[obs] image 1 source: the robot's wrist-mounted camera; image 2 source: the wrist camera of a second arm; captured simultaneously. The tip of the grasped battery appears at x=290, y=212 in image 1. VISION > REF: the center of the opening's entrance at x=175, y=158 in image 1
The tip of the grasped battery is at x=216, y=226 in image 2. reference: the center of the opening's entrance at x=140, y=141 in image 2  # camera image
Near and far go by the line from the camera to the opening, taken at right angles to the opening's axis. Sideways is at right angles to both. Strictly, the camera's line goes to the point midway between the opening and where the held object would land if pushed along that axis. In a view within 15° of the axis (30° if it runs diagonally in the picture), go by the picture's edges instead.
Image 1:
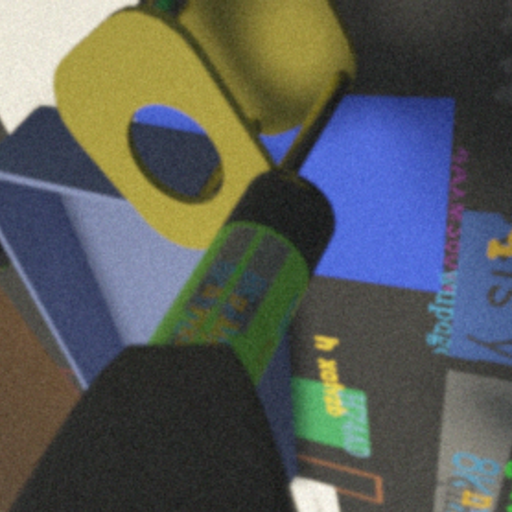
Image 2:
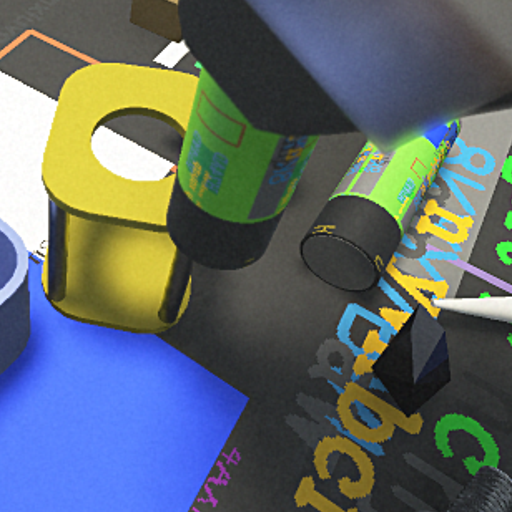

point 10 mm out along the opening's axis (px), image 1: x=153, y=188
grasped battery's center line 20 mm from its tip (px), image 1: x=252, y=278
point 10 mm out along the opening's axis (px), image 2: x=145, y=111
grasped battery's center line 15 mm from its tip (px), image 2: x=232, y=181
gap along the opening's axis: 0.1 mm
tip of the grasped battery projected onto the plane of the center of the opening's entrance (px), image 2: x=216, y=226
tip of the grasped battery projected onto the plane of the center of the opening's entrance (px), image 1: x=290, y=212
